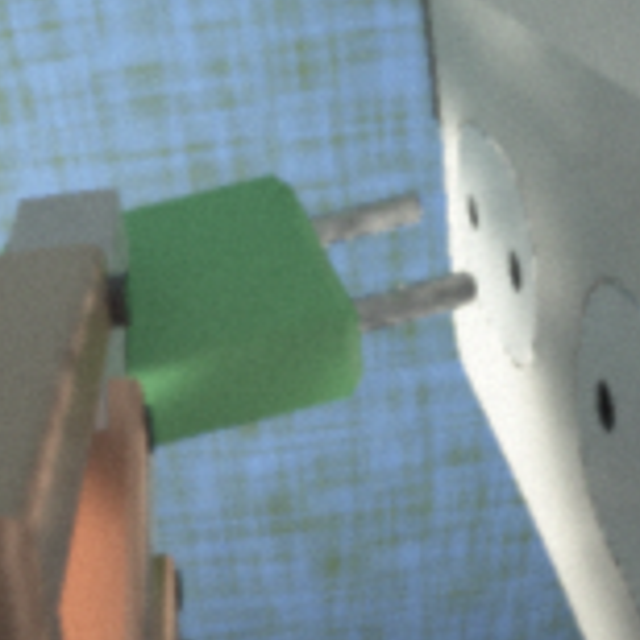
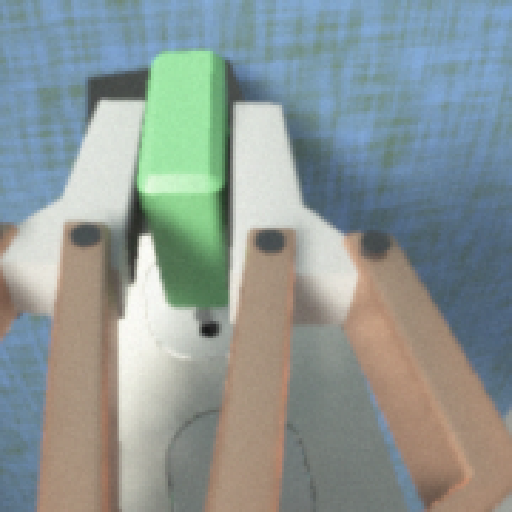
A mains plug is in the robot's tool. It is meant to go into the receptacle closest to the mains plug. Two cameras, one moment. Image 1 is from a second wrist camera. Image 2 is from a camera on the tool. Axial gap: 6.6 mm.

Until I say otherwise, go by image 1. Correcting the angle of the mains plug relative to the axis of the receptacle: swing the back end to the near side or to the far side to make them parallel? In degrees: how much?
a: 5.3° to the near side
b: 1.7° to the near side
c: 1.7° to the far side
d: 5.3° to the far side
d
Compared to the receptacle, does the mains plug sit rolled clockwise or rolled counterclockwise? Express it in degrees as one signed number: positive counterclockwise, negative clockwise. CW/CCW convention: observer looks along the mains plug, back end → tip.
-10.5
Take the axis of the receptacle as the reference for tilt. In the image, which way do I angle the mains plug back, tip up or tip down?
Tip down
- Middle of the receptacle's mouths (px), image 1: (492, 239)
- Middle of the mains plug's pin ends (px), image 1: (444, 243)
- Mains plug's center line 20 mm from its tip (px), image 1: (296, 280)
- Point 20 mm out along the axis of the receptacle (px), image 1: (343, 263)
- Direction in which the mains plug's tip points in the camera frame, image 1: [0.97, -0.24, -0.07]
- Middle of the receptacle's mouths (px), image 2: (203, 297)
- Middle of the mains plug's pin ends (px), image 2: (205, 282)
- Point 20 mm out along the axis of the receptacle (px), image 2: (199, 244)
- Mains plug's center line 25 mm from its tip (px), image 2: (197, 220)
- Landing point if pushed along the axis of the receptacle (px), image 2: (207, 298)
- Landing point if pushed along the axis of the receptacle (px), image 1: (493, 235)
